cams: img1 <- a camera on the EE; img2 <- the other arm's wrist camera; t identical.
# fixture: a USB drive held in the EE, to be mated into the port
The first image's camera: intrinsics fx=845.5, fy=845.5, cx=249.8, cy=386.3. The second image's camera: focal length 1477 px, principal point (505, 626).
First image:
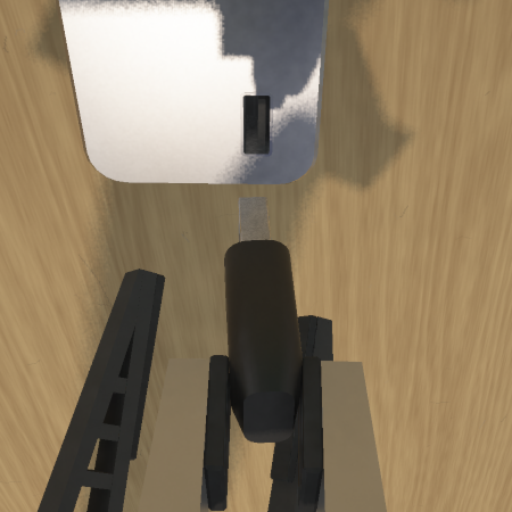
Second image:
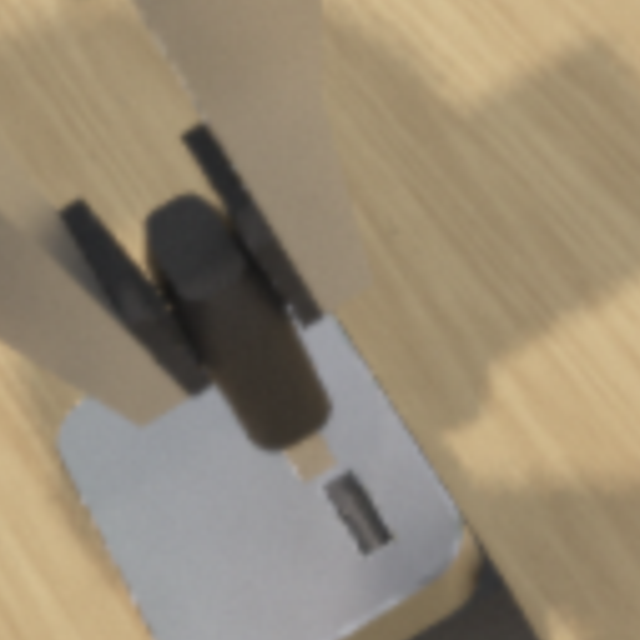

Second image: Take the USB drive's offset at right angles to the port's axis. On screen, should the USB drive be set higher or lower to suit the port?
higher
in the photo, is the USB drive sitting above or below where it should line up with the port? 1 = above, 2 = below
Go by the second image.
2
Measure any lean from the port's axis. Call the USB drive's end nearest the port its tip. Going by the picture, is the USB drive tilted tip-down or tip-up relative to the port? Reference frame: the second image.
tip-down
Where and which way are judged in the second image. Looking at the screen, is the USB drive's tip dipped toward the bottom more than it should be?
Yes
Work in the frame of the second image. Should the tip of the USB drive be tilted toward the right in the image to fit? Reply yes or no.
yes
